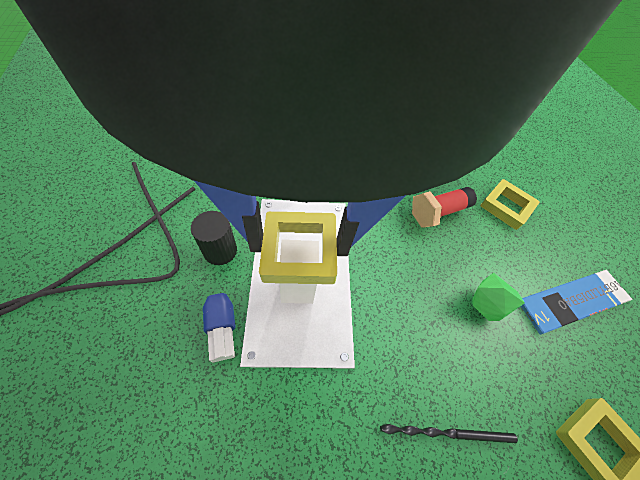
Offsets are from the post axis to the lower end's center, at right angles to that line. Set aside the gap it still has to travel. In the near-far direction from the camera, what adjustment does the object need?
Move it farther from the camera.
